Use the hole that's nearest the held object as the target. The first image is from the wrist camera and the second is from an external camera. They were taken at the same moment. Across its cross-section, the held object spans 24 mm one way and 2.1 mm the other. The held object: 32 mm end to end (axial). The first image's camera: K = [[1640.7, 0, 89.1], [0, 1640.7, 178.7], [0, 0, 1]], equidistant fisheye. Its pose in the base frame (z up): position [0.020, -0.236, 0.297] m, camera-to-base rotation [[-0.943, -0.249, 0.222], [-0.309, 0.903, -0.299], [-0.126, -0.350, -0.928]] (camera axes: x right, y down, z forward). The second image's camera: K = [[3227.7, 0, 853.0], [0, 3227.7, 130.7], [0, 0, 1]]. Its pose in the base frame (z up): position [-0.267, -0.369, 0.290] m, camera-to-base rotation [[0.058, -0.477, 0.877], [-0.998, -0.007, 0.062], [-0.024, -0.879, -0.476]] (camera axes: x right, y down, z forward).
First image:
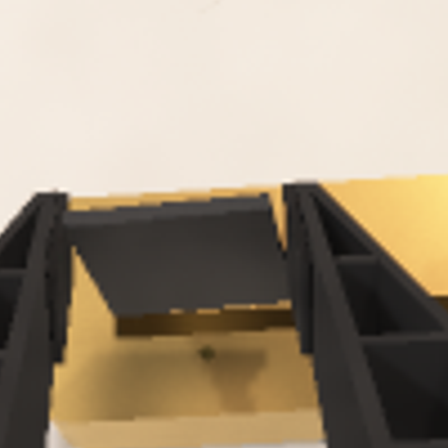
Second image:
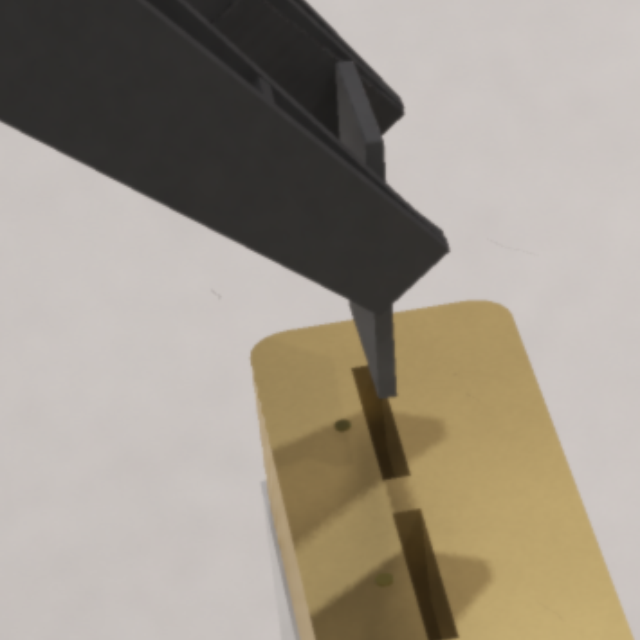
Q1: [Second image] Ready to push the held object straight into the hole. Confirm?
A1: Not yet. Swing the held object's top 3° left and 4° towards the camera, pivoting on its lower end. Then slide it straight in.
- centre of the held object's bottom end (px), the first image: [203, 302]
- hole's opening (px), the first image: [205, 322]
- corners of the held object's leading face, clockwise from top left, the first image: [113, 302], [293, 287], [294, 302], [113, 317]
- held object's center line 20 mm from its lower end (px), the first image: [180, 248]
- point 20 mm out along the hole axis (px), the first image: [196, 280]
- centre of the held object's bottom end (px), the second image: [372, 351]
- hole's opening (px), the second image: [380, 420]
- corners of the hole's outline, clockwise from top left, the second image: [350, 368], [377, 363], [411, 475], [382, 480]
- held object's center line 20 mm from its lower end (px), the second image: [364, 196]
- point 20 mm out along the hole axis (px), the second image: [364, 275]
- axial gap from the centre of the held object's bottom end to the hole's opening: 9.7 mm
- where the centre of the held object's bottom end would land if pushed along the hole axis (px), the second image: [380, 421]
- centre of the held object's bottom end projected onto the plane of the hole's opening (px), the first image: [207, 322]
